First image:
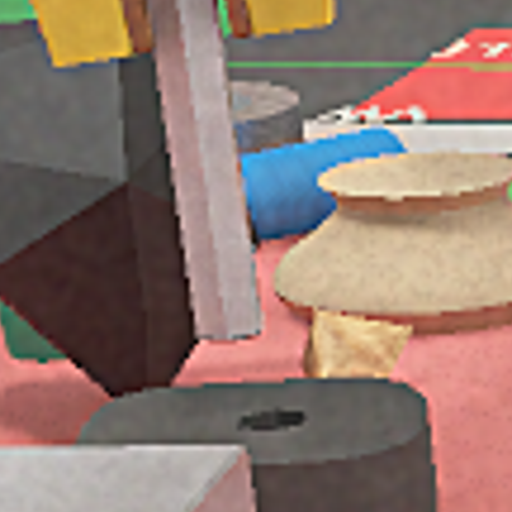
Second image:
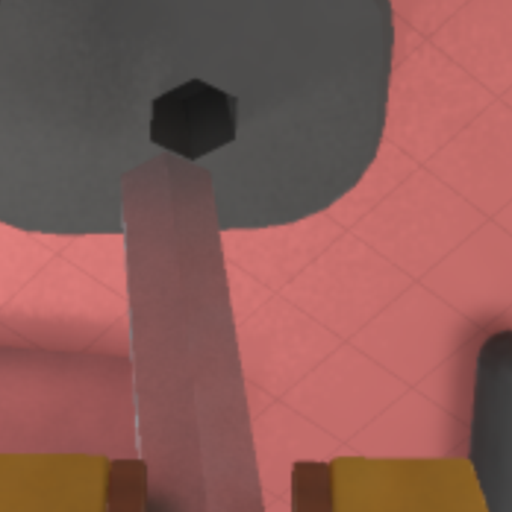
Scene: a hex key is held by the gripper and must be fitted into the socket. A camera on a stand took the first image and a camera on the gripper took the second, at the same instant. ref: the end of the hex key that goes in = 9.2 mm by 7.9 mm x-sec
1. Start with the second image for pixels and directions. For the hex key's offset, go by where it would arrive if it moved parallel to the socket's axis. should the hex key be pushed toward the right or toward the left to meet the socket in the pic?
toward the right
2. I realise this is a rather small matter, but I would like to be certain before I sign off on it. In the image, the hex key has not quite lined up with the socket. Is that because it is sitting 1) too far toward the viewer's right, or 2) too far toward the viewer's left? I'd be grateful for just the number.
2
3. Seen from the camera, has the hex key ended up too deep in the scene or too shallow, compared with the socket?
Too shallow
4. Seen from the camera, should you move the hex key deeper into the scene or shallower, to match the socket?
Deeper
